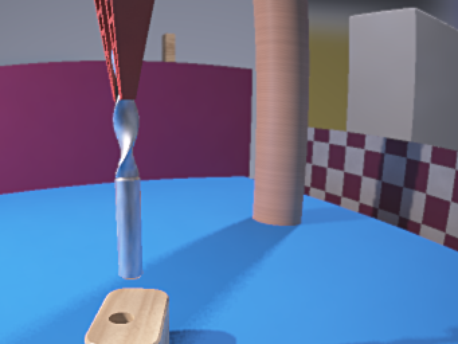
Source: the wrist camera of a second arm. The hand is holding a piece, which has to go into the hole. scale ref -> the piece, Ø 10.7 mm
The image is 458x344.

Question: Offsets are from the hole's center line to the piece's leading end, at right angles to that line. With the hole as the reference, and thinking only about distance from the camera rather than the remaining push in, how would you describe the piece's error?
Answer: Further from the camera than the target
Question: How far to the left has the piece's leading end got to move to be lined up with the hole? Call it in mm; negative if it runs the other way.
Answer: 5
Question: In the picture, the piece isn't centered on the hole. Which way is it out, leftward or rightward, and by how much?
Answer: Rightward, 5 mm
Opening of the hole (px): [121, 317]
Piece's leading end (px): [130, 276]
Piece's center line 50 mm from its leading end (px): [127, 164]
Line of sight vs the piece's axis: 69°
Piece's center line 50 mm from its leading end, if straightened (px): [127, 164]
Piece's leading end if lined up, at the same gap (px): [119, 279]
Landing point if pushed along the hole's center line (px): [132, 313]
